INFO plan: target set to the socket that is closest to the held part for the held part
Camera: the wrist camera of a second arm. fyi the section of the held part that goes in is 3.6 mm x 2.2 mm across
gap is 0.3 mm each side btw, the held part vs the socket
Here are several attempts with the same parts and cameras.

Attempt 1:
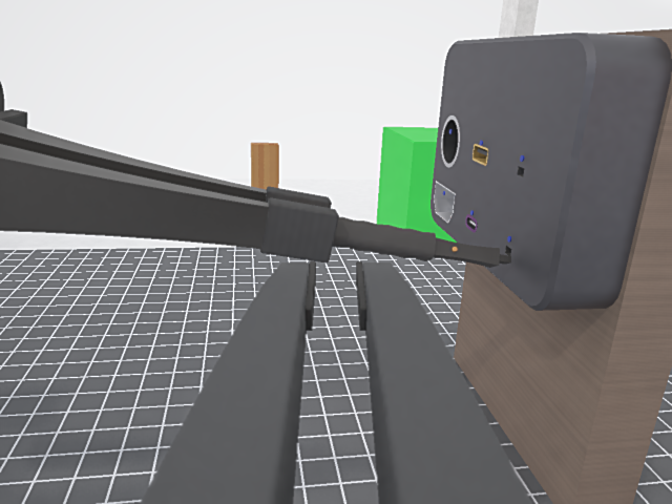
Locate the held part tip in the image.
[508, 260]

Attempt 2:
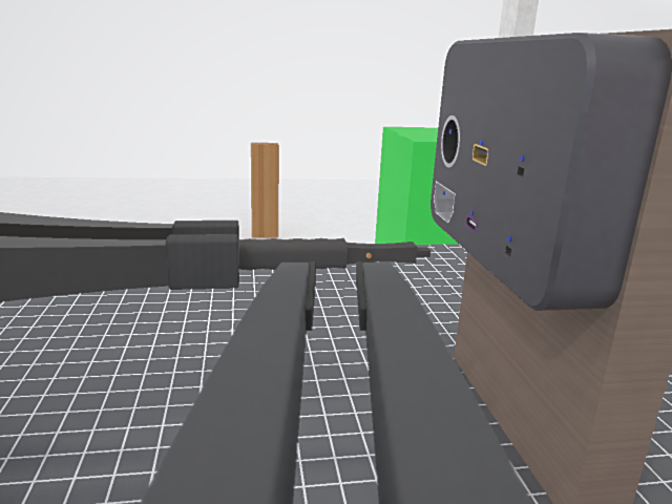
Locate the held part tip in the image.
[428, 252]

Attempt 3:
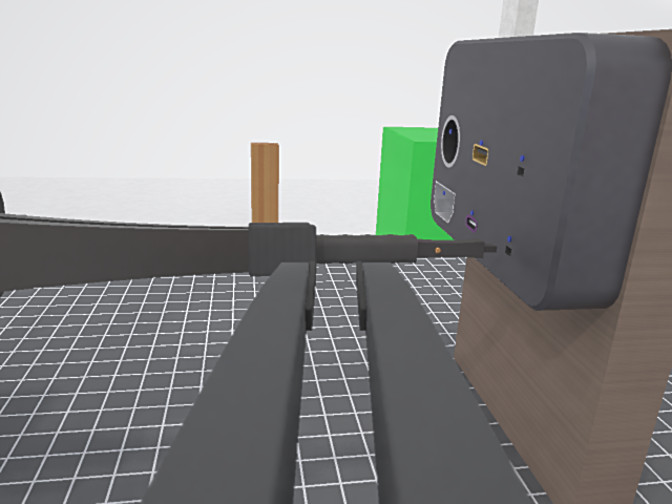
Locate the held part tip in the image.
[494, 248]

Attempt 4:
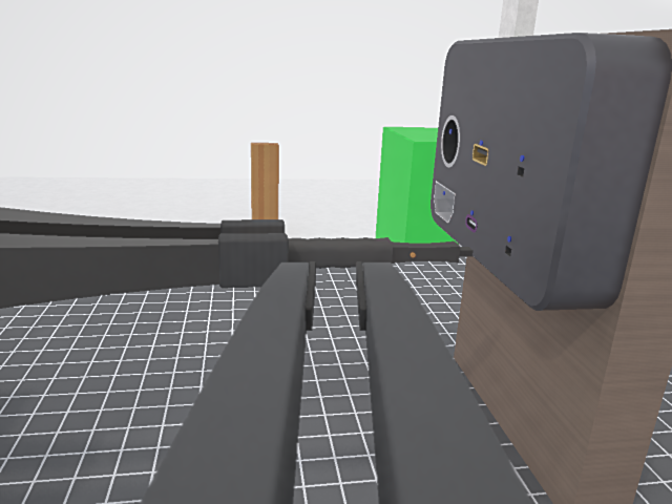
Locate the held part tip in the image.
[470, 251]

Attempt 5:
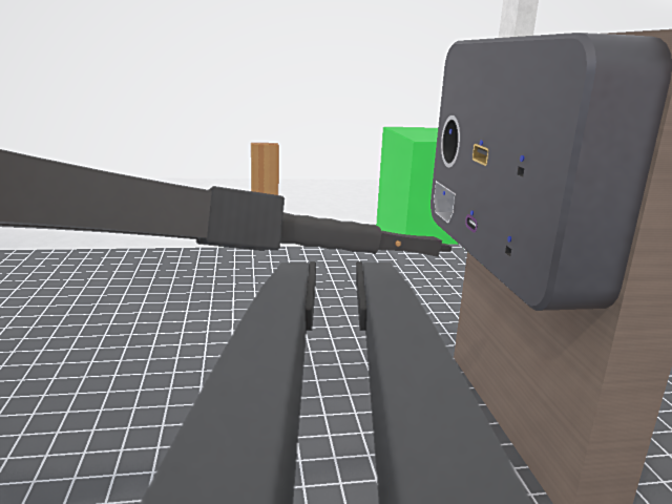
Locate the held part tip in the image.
[448, 248]
